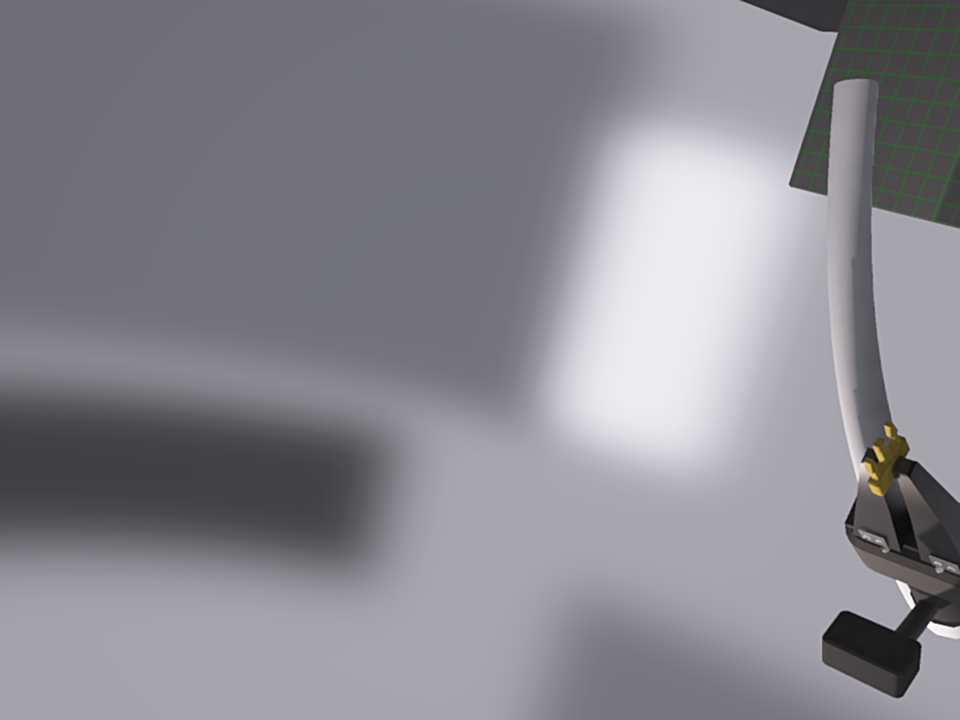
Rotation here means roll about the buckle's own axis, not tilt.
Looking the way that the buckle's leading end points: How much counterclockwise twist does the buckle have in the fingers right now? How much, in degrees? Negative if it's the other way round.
5
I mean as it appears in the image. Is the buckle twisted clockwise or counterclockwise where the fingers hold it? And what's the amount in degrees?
clockwise, 5°
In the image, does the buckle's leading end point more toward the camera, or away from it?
toward
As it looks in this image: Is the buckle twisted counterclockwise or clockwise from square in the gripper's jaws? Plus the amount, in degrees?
clockwise, 5°
